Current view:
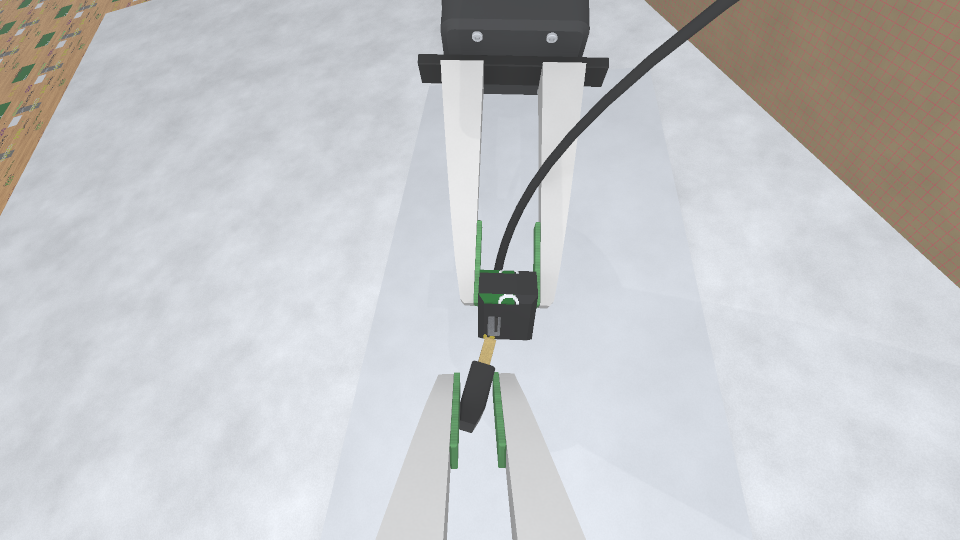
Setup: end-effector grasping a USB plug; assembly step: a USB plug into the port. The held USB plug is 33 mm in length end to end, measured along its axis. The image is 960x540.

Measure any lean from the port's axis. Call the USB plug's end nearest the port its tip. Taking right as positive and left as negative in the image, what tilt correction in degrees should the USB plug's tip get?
-12.2°

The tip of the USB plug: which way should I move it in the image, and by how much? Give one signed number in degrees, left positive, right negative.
12.2°

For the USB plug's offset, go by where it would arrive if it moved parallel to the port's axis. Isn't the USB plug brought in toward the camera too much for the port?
Yes

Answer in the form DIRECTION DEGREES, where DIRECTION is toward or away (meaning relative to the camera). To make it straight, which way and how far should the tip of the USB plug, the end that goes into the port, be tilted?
away 9.2

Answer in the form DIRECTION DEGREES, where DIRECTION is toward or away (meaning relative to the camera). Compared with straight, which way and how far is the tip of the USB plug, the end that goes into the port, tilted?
toward 9.2

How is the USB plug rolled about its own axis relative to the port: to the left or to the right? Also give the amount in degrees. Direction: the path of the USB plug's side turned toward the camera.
right, 8.5°

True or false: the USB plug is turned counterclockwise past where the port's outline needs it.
False

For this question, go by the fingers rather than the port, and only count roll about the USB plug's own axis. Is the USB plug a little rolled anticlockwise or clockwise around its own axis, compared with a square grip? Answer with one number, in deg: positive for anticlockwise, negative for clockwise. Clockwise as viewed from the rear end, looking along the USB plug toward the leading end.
-6.8
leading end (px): [488, 344]
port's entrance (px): [493, 326]
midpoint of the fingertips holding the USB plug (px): [476, 381]
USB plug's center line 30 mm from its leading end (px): [468, 417]
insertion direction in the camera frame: [0.04, -0.69, 0.72]
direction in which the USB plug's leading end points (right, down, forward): [0.25, -0.78, 0.58]
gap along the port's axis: 11 mm
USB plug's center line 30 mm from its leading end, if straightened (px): [486, 414]
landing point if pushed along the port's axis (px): [489, 323]
